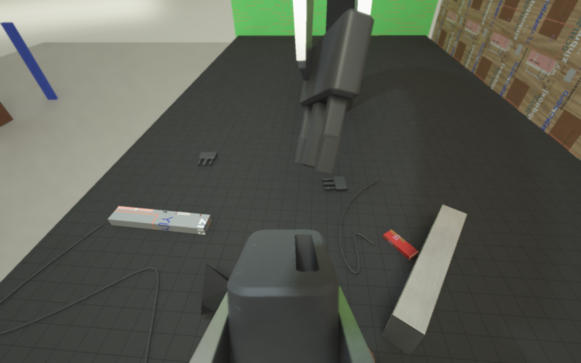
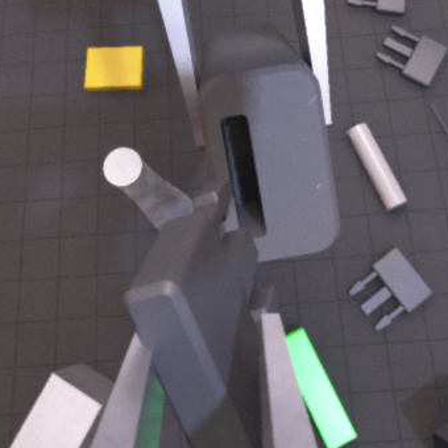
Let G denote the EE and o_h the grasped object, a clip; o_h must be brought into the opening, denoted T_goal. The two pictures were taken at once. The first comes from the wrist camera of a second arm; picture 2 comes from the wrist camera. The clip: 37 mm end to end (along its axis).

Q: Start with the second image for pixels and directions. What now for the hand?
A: Swing the clip's rear end 11 degrees right, pivoting on its leading end. Roll it 13 degrees clockwise, as seen from its rear end. Move the clip 1.8 mm right and 1.6 mm towards the camera. Then slide it straight in.
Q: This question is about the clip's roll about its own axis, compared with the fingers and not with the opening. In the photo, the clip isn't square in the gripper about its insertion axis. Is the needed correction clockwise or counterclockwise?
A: Clockwise
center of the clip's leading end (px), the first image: (311, 166)
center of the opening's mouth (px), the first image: (305, 249)
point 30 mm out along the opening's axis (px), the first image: (304, 147)
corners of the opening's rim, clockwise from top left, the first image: (294, 234), (311, 234), (320, 271), (296, 271)
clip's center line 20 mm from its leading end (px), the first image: (324, 96)
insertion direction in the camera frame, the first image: [0.01, 0.99, 0.13]
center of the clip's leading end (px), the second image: (242, 241)
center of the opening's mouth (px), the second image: (243, 178)
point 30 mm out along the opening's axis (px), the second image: (253, 248)
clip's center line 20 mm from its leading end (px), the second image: (222, 313)
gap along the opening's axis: 24.4 mm
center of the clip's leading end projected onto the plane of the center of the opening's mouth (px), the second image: (236, 186)
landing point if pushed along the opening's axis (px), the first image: (311, 247)
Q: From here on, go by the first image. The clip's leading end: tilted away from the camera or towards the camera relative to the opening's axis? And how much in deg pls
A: 1 degree towards
